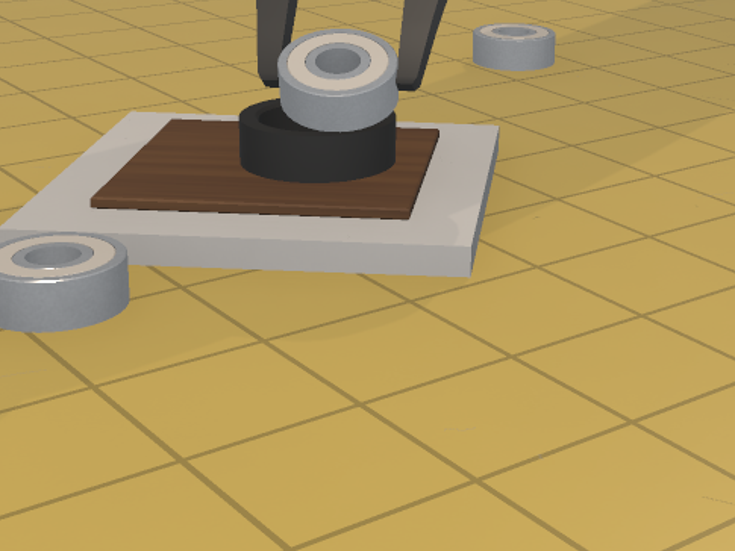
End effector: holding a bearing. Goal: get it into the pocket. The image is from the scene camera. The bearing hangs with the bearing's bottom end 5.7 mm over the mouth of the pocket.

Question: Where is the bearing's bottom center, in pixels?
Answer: (339, 96)
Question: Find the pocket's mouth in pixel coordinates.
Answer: (318, 114)
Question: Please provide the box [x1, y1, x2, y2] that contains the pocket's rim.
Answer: [258, 99, 377, 130]
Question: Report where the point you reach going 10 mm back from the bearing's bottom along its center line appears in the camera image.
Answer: (338, 65)
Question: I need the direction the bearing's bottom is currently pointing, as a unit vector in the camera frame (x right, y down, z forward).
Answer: [-0.06, 0.79, 0.60]
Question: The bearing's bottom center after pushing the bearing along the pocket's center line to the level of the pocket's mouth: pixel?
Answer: (340, 117)
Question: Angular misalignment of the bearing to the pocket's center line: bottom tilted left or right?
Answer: Right
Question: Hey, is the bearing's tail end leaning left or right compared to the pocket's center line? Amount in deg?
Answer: Left, 2.2°
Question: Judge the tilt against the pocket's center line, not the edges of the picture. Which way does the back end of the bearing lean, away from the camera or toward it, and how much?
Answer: Toward the camera, 21.4 degrees.
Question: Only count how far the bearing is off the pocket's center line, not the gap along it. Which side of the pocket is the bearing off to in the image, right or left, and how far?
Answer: Right, 5.6 mm
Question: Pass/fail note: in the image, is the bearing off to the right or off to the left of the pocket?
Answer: Off to the right
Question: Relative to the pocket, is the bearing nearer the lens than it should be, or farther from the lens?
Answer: Nearer
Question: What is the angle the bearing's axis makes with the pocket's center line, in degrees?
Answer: 21.5°
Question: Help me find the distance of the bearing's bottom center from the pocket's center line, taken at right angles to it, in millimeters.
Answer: 6.4 mm
